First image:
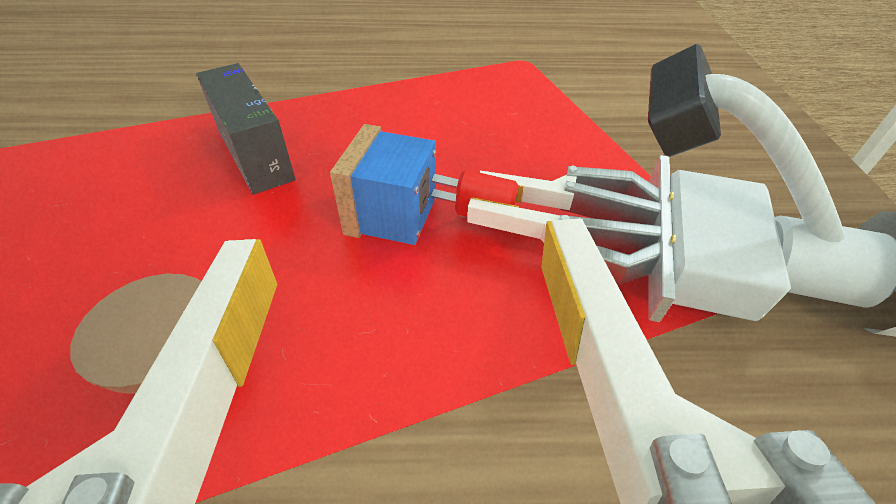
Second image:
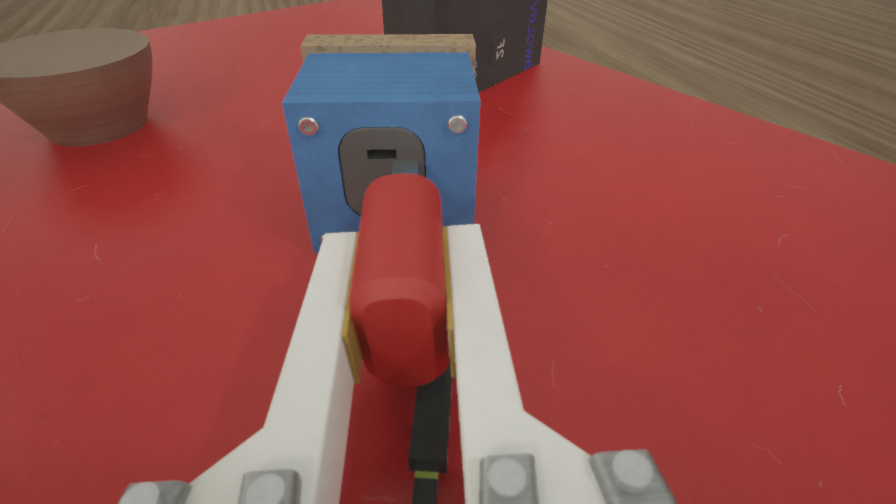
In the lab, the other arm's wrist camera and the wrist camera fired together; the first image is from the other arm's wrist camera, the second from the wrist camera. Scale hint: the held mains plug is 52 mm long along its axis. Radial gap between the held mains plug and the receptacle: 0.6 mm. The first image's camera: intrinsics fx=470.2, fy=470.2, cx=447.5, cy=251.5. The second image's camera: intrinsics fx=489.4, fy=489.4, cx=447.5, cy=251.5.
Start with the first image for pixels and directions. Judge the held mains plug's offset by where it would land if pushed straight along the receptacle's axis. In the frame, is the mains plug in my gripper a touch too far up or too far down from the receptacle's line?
up

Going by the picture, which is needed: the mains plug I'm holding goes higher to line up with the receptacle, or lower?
lower

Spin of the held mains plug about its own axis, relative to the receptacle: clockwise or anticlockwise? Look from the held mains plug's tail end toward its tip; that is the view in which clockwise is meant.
anticlockwise

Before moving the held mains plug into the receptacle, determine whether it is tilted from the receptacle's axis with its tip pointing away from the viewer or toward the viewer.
toward

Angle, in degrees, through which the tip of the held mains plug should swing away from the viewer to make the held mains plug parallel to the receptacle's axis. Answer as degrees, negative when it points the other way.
+2

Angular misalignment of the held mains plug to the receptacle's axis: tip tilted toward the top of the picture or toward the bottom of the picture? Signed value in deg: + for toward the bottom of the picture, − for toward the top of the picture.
-3

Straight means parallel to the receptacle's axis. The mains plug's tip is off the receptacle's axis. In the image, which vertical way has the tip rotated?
Up

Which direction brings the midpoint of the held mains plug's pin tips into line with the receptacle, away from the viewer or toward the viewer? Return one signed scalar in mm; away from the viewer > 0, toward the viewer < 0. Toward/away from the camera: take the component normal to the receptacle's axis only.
-5.2

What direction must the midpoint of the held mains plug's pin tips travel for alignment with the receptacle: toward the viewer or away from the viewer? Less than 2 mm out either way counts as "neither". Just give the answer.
toward
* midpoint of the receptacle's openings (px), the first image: x=424, y=190
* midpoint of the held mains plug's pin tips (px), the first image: x=432, y=185
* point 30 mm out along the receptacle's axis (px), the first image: x=472, y=199
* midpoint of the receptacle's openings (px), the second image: x=383, y=175
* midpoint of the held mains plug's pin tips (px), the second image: x=408, y=182
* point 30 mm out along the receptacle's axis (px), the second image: x=376, y=247
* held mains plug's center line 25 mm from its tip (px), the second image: x=405, y=247
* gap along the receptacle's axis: 2.9 mm
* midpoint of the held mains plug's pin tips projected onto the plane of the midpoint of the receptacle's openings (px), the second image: x=408, y=176
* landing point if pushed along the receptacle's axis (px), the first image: x=427, y=184
